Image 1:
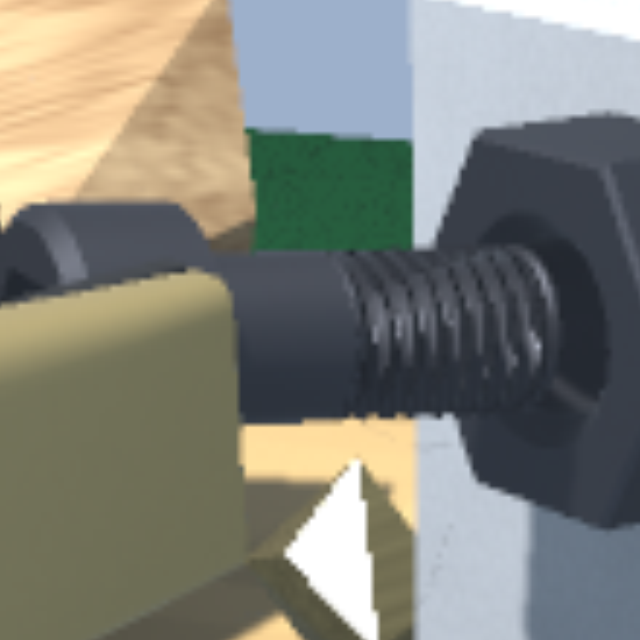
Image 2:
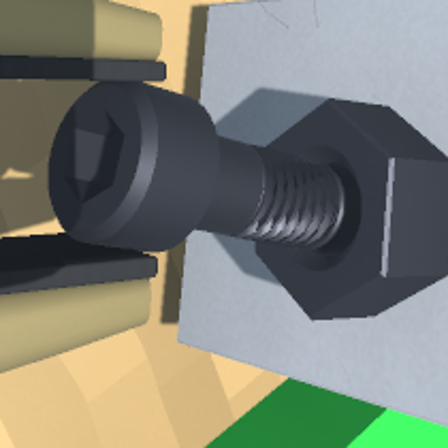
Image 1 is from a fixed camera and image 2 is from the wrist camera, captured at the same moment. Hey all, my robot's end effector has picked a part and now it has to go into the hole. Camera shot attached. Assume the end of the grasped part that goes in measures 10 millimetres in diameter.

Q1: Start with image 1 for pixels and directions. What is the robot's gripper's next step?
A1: Swing the part's back end 7 degrees toward the bottom of the picture and 6 degrees to the near side, pivoting on its tip. Then push it straight in.

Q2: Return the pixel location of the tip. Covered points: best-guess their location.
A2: [522, 328]

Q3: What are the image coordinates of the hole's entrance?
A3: [534, 330]

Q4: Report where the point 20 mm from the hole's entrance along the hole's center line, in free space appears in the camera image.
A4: [247, 383]

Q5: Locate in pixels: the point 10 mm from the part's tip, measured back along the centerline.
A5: [370, 334]

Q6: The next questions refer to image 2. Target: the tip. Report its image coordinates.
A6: [313, 206]

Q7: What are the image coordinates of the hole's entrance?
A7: [317, 207]

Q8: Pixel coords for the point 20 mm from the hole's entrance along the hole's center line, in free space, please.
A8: [173, 202]

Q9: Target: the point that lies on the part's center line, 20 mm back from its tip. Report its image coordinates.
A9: [182, 176]

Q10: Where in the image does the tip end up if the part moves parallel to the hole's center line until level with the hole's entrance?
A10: [319, 207]

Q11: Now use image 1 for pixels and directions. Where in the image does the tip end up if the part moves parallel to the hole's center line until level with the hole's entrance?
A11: [533, 326]

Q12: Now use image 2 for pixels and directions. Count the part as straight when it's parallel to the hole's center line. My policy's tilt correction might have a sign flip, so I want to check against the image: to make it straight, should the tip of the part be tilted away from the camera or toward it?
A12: The tip should be tilted toward the camera.
